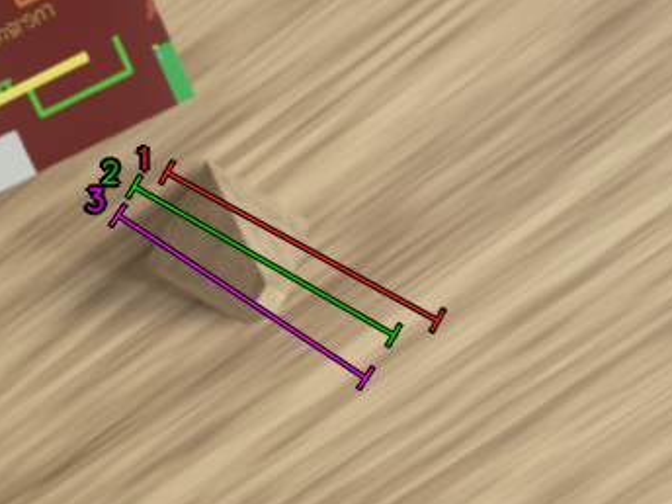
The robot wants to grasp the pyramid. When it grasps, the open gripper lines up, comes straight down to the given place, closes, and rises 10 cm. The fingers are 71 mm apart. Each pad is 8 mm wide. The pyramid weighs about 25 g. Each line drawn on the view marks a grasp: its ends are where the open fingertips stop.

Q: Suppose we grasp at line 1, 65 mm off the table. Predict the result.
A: The fingers miss it, and close on air.
